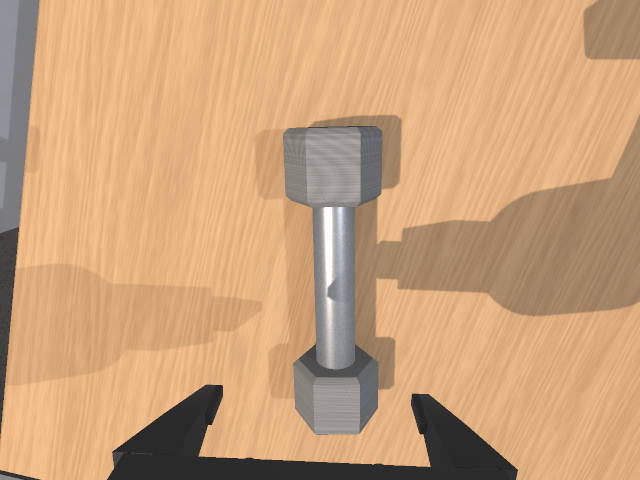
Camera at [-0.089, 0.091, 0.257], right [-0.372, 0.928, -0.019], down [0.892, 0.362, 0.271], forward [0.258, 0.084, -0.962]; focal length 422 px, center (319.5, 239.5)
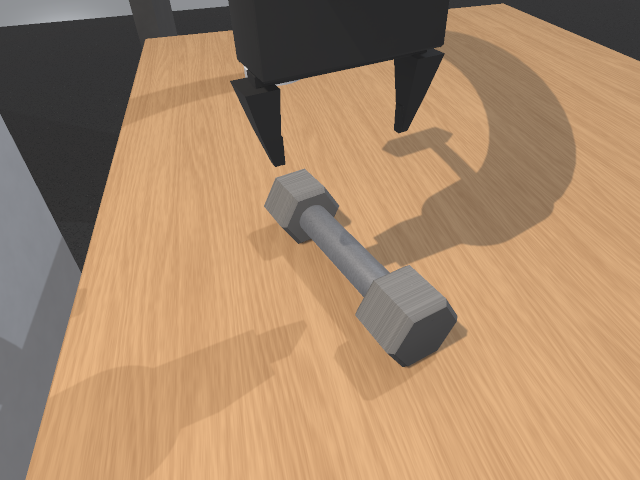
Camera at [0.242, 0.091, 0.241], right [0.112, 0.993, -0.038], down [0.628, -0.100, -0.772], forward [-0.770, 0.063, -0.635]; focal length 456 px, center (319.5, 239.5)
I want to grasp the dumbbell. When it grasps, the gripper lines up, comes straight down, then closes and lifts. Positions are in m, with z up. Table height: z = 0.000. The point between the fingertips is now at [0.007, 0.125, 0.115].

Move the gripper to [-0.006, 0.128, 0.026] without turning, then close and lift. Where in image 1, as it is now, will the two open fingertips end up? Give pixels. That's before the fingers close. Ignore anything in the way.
[271, 280] and [396, 285]

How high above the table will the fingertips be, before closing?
0.026 m

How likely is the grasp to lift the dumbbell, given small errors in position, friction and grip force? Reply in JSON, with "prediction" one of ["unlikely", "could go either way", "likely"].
{"prediction": "could go either way"}

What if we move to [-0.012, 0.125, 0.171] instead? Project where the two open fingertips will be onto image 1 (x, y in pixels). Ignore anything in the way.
[193, 466] and [486, 479]

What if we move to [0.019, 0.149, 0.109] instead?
[271, 423] and [447, 431]
